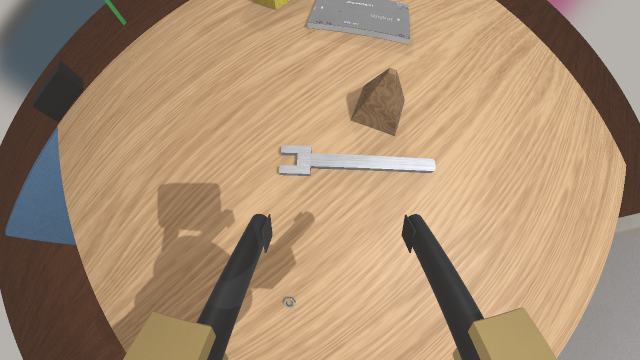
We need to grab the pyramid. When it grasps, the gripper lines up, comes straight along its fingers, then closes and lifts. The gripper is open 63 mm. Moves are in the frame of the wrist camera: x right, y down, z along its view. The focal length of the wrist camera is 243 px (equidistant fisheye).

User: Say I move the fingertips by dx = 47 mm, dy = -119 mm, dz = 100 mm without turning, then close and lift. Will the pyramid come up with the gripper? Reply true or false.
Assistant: true

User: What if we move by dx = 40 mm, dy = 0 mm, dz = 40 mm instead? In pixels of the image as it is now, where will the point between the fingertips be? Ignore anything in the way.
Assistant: (394, 213)

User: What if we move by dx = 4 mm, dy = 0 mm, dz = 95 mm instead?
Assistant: (334, 205)

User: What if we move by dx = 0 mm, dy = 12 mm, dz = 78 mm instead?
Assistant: (330, 222)

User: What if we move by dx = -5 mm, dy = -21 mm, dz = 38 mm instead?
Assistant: (325, 180)

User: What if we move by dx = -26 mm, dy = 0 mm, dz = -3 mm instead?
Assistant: (280, 227)

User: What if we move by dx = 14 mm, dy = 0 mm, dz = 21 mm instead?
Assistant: (361, 218)

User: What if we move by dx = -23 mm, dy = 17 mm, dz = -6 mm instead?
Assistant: (287, 264)

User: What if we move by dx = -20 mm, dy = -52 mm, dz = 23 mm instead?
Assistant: (299, 126)
